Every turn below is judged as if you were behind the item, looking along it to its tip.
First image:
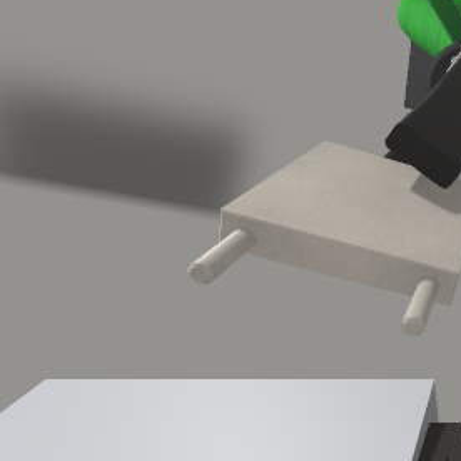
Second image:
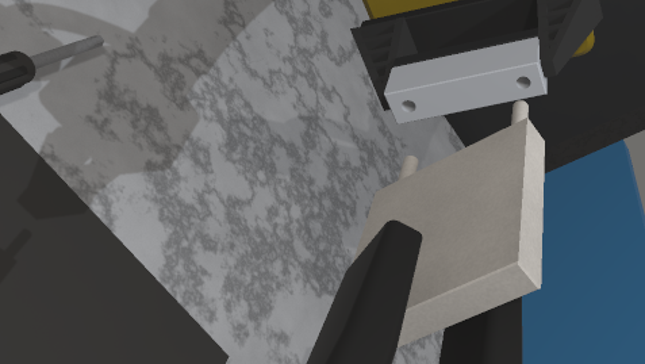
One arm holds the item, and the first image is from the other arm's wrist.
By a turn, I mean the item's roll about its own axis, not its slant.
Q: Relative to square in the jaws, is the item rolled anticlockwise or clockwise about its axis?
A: Clockwise

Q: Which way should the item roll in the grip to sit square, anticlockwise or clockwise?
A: Anticlockwise
